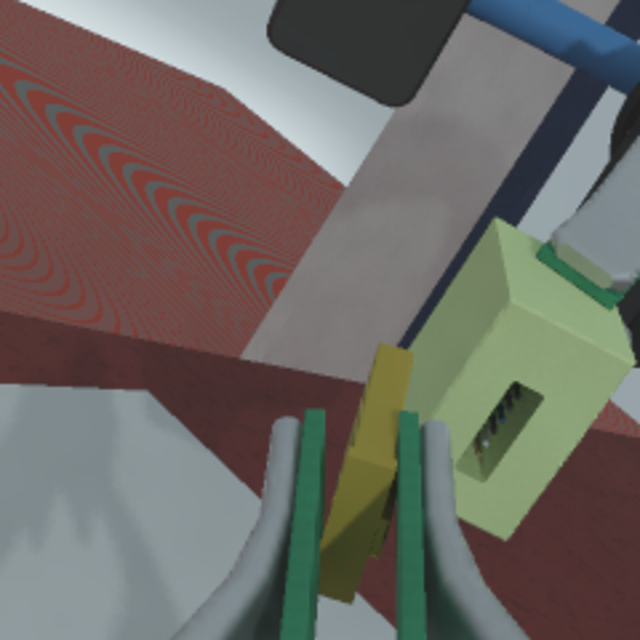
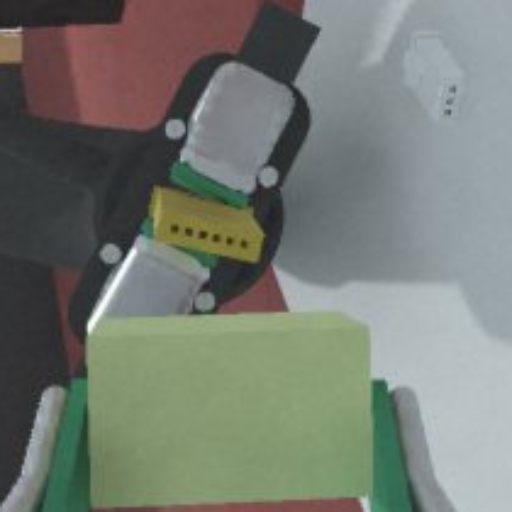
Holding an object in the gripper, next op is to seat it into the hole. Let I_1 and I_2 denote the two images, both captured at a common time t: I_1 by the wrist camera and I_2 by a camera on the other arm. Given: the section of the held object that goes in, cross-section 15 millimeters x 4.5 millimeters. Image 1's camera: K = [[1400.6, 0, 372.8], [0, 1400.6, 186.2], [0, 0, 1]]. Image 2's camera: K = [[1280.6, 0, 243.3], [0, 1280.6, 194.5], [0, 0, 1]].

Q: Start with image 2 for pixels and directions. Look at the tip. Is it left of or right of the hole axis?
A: Left
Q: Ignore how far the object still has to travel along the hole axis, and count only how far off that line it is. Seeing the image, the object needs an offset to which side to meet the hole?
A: The right
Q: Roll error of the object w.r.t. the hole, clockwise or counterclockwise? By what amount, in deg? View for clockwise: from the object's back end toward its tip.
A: Counterclockwise, 14 deg
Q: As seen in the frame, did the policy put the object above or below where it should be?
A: Above
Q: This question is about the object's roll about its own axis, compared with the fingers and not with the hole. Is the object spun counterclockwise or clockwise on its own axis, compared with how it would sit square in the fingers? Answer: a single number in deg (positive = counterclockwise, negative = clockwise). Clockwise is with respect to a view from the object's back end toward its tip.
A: -15
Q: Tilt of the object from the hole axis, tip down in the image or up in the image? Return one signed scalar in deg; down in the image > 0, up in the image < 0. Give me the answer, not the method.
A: 7
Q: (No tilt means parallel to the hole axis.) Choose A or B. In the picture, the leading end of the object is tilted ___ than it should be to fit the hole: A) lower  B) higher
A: A
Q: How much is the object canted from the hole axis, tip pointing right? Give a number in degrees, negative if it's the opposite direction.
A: 1
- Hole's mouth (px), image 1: (498, 432)
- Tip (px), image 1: (380, 400)
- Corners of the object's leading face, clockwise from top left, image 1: (379, 340), (415, 351), (381, 457), (346, 447)
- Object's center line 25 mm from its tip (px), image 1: (355, 507)
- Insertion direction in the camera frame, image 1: [0.01, -0.37, 0.93]
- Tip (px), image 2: (209, 236)
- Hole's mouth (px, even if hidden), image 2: (232, 381)
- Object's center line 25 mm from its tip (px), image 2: (202, 215)
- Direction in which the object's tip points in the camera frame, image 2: [0.08, 0.11, -0.99]
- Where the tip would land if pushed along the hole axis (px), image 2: (212, 237)
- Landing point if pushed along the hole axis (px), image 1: (380, 356)
